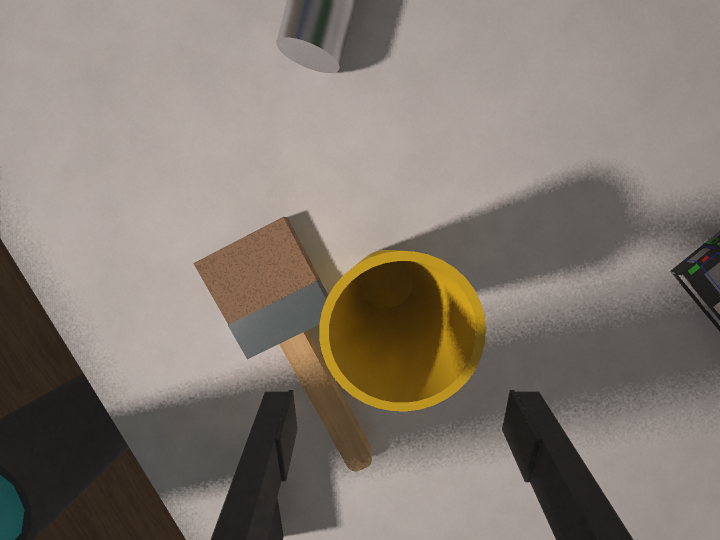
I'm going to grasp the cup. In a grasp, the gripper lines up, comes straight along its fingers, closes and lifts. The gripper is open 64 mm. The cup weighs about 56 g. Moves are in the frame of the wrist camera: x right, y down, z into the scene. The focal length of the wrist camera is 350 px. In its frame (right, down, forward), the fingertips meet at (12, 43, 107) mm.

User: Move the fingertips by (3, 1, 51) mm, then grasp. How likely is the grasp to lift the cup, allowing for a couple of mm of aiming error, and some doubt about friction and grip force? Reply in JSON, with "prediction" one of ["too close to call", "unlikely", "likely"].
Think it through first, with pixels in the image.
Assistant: Open fingertips: (323, 368) and (465, 367)
Their height above the table: 81 mm
Way in: clear.
The fingers overlap it by 28 mm from their tips.
They meet a corner or a slope.
That's too steep for friction to hold.
Answer: {"prediction": "unlikely"}
